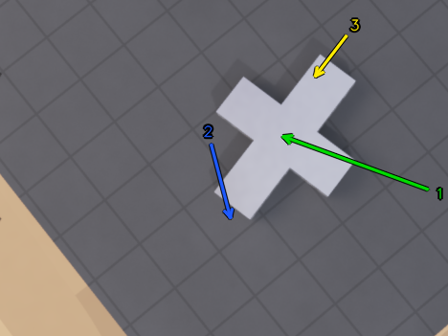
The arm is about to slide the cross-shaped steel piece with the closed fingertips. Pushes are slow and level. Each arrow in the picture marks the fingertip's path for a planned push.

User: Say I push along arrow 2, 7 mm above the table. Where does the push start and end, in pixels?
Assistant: From [211, 144] to [230, 217]

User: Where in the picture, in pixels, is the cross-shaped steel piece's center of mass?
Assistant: [285, 137]

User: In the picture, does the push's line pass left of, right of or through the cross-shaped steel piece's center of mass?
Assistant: Left of it

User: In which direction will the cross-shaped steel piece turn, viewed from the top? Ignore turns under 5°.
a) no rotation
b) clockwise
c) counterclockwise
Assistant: c
